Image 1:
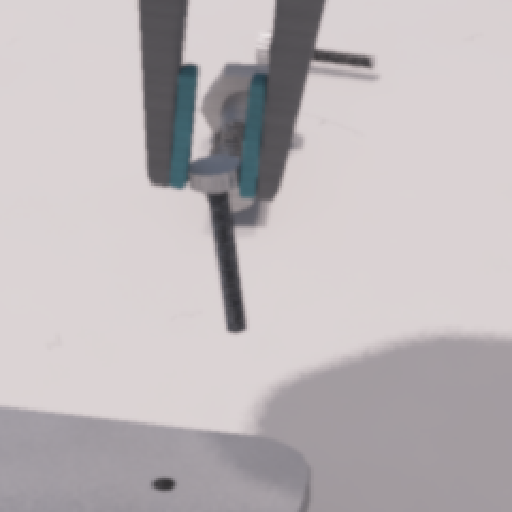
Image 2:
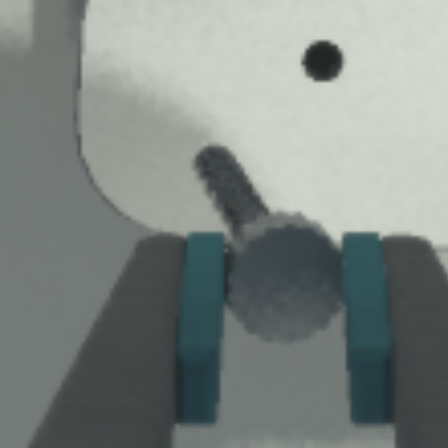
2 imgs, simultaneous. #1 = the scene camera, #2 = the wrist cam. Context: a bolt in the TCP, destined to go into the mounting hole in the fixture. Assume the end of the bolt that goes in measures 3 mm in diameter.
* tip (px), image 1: (237, 329)
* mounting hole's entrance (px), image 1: (164, 484)
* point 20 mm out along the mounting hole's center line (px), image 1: (164, 361)
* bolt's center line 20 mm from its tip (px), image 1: (218, 194)
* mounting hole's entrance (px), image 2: (323, 61)
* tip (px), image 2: (213, 164)
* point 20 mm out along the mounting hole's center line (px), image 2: (344, 115)
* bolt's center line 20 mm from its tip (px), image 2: (273, 260)
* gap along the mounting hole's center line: 24.8 mm
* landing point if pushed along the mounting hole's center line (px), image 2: (205, 89)
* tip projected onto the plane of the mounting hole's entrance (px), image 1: (233, 481)
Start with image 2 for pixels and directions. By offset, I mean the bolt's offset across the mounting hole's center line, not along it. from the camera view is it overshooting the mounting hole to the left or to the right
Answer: to the left
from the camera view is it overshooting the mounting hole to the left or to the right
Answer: to the left
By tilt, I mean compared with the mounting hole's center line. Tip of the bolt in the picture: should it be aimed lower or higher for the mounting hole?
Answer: lower
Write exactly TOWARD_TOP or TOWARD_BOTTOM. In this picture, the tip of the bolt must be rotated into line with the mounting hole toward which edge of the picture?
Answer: TOWARD_BOTTOM
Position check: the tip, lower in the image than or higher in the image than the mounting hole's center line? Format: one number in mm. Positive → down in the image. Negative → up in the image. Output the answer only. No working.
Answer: 2.2
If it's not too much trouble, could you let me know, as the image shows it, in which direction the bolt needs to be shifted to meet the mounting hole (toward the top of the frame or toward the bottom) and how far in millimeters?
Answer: Toward the top of the frame, 2.2 mm
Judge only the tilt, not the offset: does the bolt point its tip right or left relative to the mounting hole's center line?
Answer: left
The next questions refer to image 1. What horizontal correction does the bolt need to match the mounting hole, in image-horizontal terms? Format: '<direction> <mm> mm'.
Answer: left 9.7 mm
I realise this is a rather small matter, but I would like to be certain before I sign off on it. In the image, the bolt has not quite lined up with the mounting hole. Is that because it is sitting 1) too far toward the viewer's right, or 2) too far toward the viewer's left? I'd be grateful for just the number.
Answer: 1
